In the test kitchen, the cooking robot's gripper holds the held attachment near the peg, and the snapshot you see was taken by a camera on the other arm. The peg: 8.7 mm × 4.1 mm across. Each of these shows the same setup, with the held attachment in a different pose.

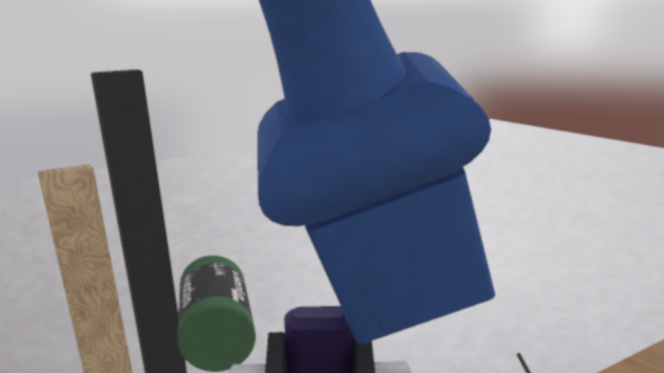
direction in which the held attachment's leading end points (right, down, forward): [0.33, 0.76, 0.57]

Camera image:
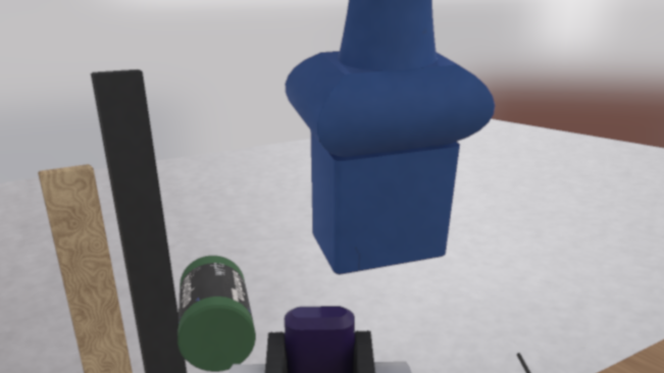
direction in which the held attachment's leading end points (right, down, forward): [-0.01, 0.82, 0.57]

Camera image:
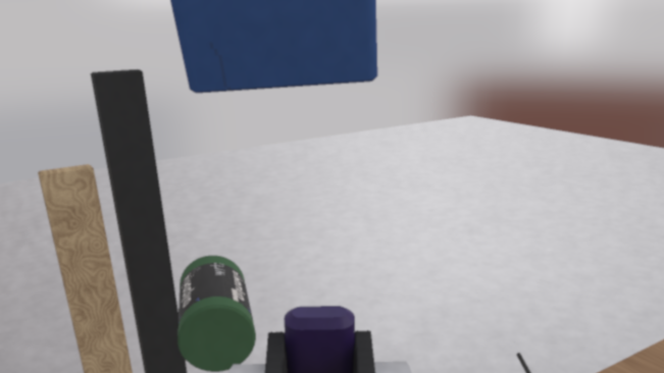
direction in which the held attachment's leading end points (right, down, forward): [0.06, 0.80, 0.60]

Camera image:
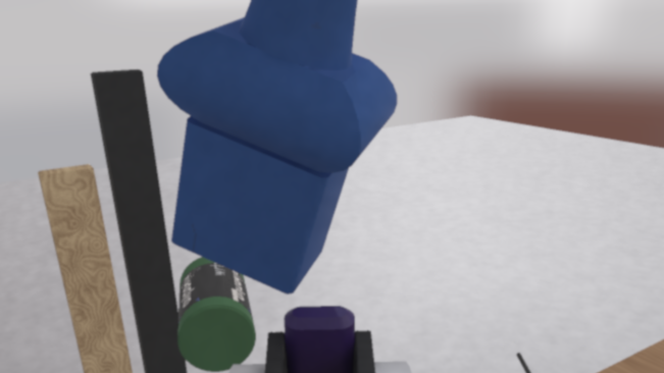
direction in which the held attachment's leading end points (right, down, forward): [-0.27, 0.76, 0.59]

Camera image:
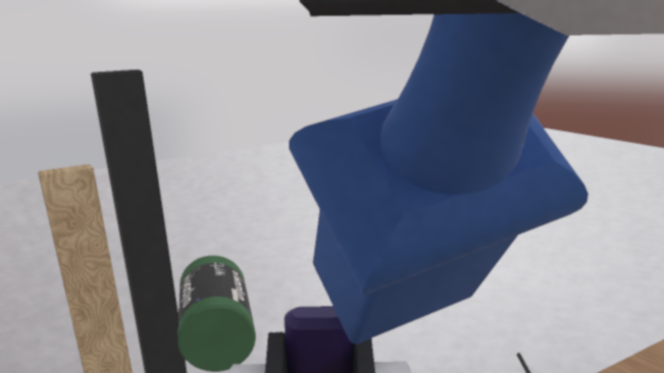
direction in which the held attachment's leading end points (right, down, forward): [-0.10, 0.44, 0.89]

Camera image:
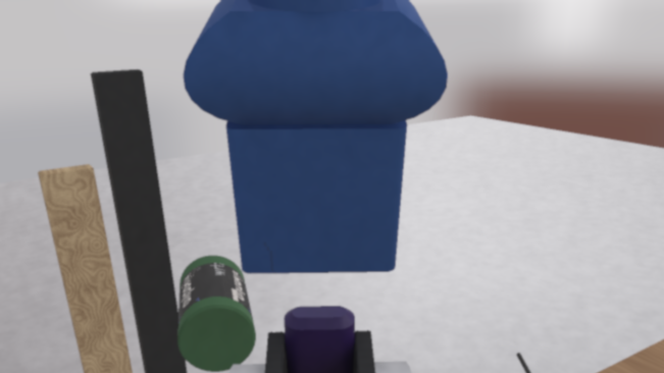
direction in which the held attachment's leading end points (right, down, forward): [-0.01, 0.80, 0.60]
